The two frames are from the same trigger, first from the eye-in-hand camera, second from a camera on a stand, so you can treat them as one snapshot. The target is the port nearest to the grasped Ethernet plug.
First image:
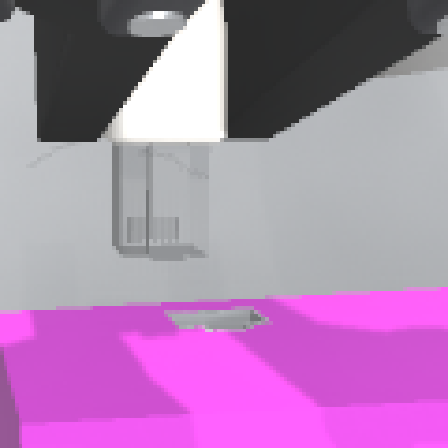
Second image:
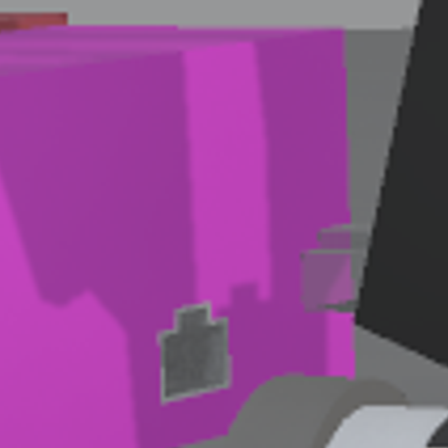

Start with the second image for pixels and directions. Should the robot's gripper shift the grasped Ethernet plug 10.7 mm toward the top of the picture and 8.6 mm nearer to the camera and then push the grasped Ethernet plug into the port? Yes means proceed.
No. That move goes the wrong way. Tilt the grasped Ethernet plug's back end 3° further from the camera, pivoting on its tip. Move the grasped Ethernet plug 10.7 mm toward the bottom of the picture and 8.6 mm nearer to the camera. Then guide it straight in.

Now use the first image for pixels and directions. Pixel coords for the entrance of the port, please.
(217, 317)

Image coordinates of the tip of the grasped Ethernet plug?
(158, 250)

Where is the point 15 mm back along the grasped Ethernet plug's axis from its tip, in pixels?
(159, 139)

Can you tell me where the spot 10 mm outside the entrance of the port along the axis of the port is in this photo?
(214, 249)

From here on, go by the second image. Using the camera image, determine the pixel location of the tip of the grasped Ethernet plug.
(331, 275)

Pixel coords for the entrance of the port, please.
(194, 359)

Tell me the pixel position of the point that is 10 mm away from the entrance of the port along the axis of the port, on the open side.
(266, 364)

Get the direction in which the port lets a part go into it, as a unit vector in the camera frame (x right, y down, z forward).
[-0.77, -0.05, 0.64]

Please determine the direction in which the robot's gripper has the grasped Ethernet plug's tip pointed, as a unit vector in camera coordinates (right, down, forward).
[-0.74, -0.03, 0.68]

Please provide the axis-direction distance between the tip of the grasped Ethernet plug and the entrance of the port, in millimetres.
12.2

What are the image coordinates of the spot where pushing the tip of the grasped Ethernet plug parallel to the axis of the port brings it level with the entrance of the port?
(244, 270)

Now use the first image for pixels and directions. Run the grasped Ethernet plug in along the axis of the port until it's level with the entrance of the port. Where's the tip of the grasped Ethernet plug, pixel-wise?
(162, 340)

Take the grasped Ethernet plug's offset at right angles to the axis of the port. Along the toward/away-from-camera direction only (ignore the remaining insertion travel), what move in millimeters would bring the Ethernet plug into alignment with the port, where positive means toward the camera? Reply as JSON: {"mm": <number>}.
{"mm": -11.4}

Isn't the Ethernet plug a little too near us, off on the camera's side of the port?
Yes
